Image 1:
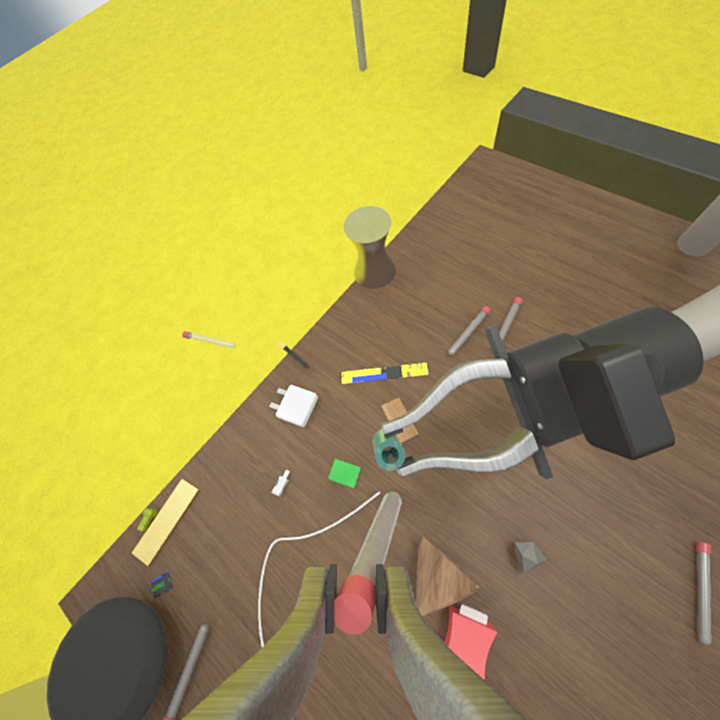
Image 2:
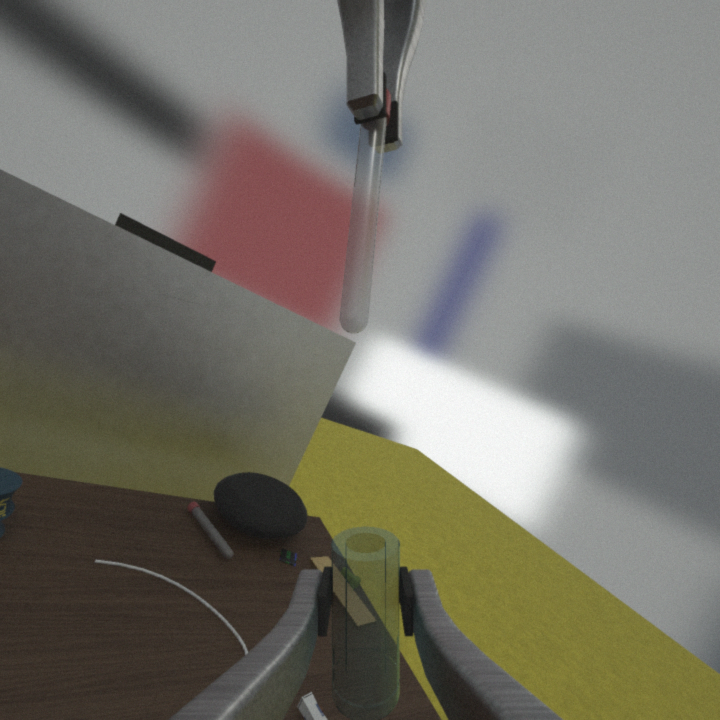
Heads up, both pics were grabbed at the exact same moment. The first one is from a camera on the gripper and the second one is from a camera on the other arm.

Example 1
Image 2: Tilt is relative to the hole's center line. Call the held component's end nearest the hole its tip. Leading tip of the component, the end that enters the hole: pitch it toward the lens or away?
Away
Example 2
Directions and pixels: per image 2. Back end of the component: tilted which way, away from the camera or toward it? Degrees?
Away from the camera, 12°
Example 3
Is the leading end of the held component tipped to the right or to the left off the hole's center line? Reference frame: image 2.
left
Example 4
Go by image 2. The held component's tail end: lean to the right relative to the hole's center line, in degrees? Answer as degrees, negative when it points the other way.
5
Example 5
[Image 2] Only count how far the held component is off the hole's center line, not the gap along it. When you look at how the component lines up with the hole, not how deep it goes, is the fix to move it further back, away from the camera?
No
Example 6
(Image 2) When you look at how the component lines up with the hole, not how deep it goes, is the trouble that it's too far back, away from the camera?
Yes
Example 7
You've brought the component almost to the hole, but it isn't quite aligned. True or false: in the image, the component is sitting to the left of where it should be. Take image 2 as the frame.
True
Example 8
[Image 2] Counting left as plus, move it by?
-4.2 mm
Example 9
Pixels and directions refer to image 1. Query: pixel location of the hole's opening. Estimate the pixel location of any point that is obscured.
[390, 455]
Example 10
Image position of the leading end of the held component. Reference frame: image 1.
[393, 498]
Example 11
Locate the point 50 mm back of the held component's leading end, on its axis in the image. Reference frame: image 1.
[376, 544]
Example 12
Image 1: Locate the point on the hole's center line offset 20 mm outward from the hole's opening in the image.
[393, 463]
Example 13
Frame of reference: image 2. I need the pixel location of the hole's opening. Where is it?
[365, 542]
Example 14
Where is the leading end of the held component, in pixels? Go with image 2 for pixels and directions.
[352, 332]
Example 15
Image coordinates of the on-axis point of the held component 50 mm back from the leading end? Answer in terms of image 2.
[366, 195]
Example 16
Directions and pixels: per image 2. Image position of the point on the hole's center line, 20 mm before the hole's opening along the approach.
[365, 478]
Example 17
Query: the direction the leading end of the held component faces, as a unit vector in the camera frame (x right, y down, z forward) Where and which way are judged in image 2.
[-0.09, 0.98, -0.18]
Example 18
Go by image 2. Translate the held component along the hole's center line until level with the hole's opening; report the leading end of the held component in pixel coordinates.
[352, 532]
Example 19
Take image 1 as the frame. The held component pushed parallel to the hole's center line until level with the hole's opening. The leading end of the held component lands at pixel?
[384, 464]
